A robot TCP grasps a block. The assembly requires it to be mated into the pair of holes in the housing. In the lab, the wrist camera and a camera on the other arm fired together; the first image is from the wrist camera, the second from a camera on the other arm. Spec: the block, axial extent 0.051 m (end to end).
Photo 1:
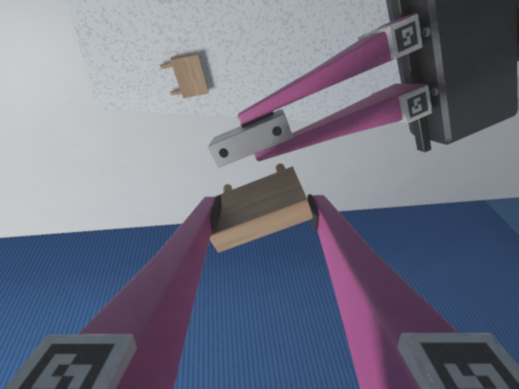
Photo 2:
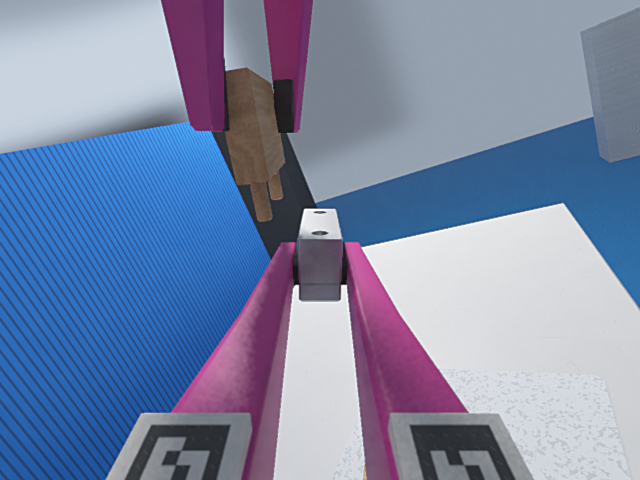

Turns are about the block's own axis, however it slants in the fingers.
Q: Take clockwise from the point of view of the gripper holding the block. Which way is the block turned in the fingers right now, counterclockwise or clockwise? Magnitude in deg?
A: counterclockwise, 20 degrees
